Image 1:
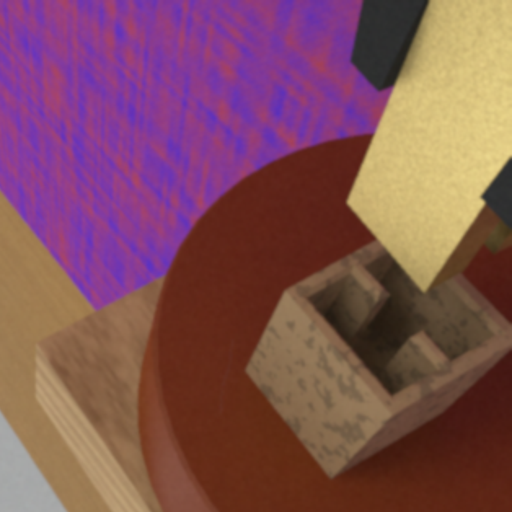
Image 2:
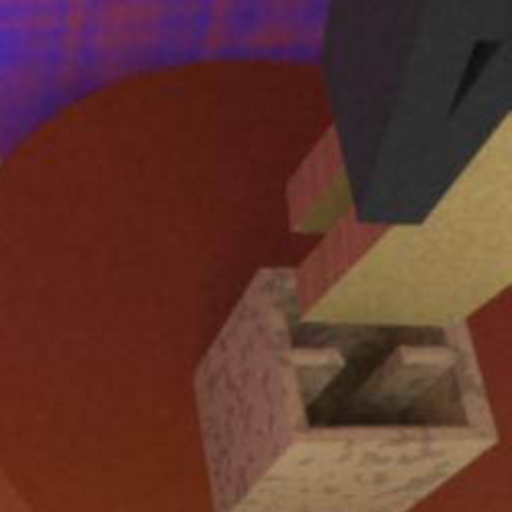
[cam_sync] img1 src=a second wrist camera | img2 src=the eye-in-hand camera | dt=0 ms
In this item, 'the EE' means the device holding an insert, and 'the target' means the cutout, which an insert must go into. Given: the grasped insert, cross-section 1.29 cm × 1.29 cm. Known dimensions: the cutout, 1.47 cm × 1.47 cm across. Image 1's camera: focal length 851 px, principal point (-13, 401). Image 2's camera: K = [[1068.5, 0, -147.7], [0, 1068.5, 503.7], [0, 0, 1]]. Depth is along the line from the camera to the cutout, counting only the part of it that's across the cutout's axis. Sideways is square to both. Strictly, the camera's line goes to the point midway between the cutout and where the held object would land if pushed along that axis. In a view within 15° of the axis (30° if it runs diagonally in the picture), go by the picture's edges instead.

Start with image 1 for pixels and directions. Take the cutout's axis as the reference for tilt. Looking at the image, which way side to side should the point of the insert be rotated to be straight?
Left
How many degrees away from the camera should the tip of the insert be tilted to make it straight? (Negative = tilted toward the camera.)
-7°
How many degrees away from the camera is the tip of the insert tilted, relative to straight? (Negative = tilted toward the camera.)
7°
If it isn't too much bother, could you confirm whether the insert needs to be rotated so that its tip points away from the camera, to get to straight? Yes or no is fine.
No
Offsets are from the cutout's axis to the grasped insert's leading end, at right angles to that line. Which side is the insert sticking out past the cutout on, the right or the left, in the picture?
left
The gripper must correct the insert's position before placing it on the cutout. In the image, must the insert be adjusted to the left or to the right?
To the right
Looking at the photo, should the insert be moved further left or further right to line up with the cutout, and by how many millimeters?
Further right, 3 mm
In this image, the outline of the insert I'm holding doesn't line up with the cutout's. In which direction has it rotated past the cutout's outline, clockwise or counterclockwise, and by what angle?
Clockwise, 3°.
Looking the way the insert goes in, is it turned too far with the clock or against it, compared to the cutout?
With it
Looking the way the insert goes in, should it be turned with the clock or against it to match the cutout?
Against it
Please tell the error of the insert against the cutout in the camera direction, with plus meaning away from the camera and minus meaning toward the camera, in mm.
+5 mm
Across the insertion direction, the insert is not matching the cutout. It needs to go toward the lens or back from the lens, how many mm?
Toward the lens, 5 mm.
